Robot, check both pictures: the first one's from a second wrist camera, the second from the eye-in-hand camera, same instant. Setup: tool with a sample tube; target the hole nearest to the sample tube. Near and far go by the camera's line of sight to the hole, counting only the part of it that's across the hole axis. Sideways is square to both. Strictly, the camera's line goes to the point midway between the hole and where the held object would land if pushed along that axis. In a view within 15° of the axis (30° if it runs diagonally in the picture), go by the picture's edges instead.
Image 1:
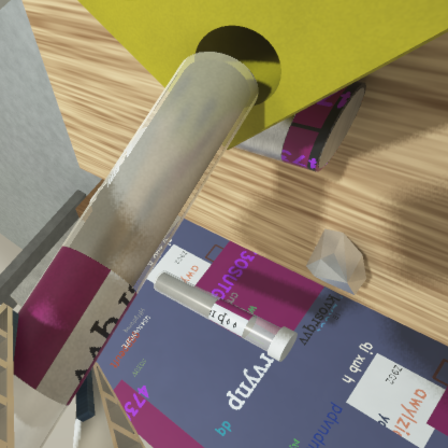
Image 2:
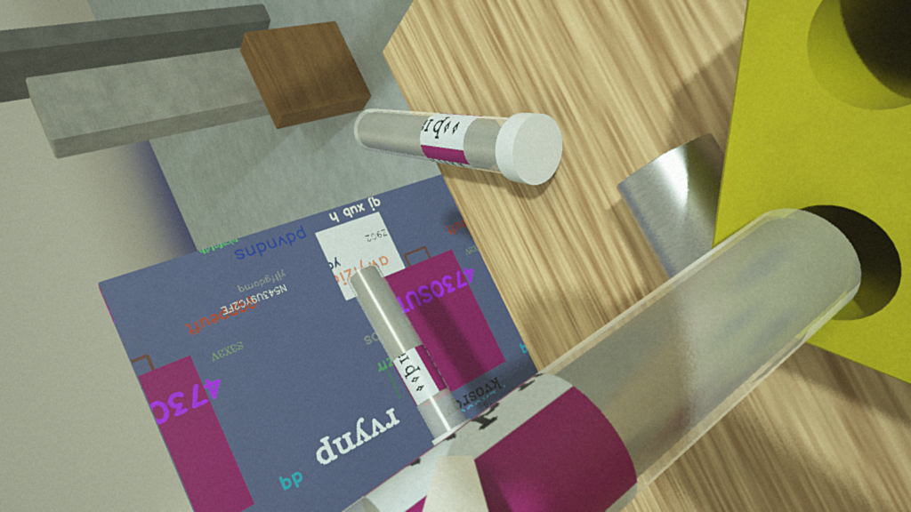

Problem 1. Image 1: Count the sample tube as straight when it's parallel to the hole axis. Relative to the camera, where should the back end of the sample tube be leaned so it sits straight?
Toward the camera
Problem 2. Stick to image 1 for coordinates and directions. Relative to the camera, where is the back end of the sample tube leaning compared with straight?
Away from the camera
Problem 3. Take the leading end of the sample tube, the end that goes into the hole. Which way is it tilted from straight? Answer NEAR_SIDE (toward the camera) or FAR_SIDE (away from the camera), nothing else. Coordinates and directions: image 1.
NEAR_SIDE
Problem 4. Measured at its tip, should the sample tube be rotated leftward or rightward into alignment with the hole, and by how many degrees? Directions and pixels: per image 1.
Rightward, 8°
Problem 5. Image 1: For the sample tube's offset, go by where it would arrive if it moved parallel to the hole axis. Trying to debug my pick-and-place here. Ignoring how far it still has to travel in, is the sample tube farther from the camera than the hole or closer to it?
Farther
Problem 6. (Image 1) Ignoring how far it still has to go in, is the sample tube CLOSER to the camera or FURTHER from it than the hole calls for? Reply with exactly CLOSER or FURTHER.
FURTHER
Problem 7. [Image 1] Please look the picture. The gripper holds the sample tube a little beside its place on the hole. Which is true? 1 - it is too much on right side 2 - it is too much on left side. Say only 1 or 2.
2
